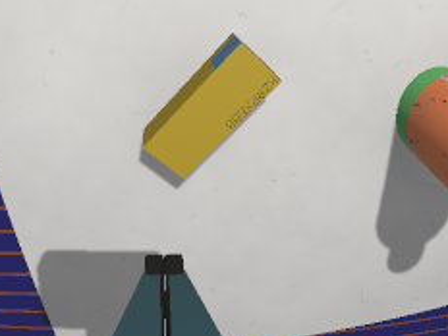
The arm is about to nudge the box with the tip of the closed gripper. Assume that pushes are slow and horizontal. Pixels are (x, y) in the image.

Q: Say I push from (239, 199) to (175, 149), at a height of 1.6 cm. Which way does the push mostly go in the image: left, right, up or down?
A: left

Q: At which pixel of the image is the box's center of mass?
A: (208, 106)

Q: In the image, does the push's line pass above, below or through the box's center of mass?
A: Below it

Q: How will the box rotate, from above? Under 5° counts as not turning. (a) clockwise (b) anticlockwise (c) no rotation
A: a
